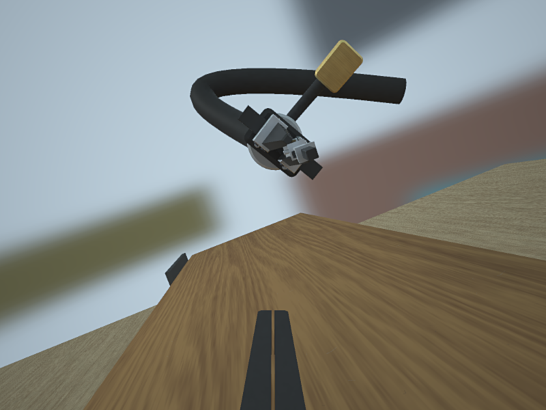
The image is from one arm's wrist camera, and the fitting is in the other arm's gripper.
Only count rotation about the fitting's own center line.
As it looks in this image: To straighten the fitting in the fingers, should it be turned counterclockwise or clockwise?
counterclockwise
